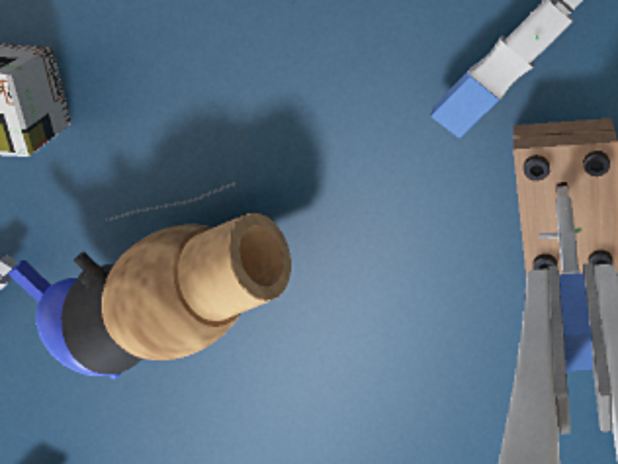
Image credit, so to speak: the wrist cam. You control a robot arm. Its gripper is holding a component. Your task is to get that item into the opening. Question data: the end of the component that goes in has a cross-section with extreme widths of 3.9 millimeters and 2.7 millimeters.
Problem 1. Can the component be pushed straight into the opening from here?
Yes. It's lined up and straight, so guide it straight in.

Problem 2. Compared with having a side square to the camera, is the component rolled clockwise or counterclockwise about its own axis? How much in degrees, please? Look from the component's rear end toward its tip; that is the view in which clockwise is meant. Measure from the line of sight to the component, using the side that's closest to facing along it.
Unclear from this view: somewhere between 23° clockwise and 14° counterclockwise. I'd look again from closer, or from another side.

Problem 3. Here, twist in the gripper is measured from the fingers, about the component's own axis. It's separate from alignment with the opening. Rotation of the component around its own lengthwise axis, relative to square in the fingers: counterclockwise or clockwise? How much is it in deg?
Unclear from this view: somewhere between 12° clockwise and 25° counterclockwise. I'd look again from closer, or from another side.

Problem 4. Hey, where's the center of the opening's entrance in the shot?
(562, 189)

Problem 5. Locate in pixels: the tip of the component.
(562, 192)

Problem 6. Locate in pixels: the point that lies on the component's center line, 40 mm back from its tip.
(575, 317)

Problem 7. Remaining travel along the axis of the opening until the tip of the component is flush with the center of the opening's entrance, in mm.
1.4 mm

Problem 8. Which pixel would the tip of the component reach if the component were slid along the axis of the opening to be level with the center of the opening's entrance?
(562, 189)

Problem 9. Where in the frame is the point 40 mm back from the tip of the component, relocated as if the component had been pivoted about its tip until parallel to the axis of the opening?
(574, 316)
